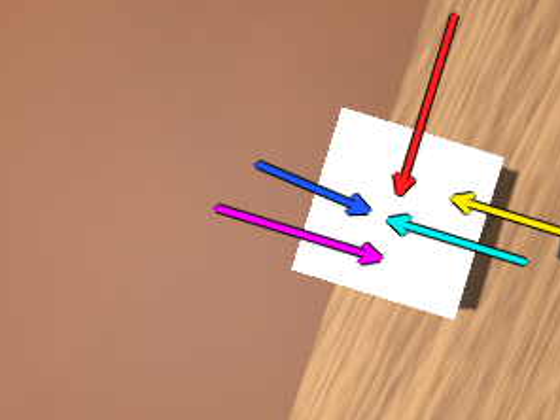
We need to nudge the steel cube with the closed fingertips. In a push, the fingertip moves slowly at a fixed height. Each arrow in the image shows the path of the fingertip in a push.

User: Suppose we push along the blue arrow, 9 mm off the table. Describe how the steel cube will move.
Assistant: It slides along with almost no turn.
